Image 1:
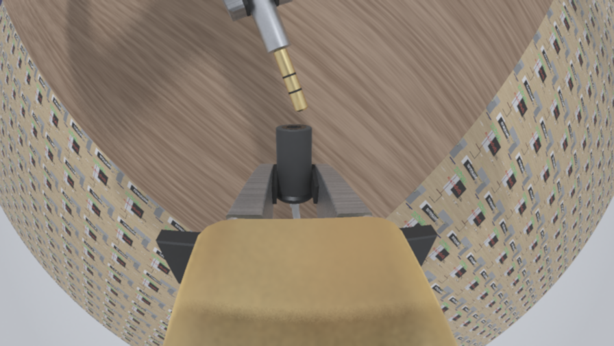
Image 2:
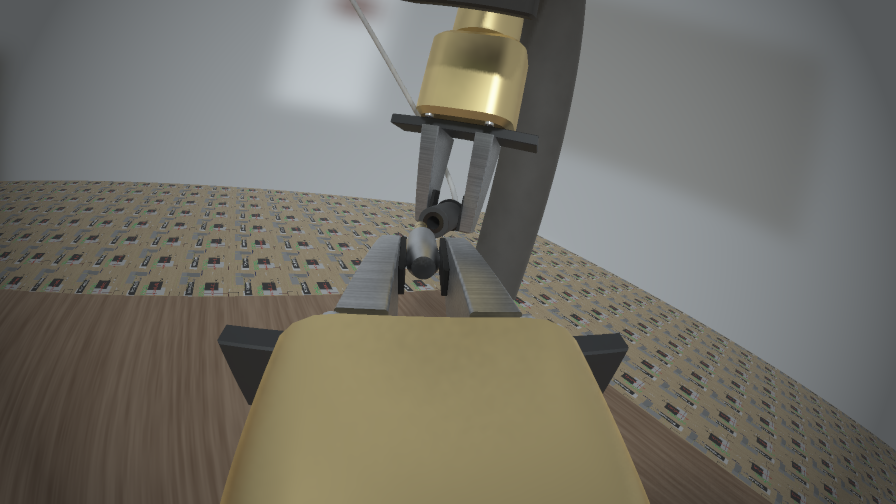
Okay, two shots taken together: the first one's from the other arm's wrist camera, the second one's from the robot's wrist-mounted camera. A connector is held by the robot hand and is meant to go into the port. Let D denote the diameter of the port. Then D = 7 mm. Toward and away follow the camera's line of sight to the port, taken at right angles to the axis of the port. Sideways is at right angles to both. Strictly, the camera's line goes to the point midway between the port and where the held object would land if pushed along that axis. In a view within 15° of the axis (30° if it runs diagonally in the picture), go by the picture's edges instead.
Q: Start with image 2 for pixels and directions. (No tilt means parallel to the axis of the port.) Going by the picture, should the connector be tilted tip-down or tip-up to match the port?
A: tip-down
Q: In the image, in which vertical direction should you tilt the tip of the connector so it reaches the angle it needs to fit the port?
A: Down
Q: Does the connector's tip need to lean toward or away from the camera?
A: It needs to lean toward the camera.
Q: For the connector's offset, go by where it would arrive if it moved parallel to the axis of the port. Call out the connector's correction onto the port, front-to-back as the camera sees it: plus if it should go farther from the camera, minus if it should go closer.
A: -4.4 mm
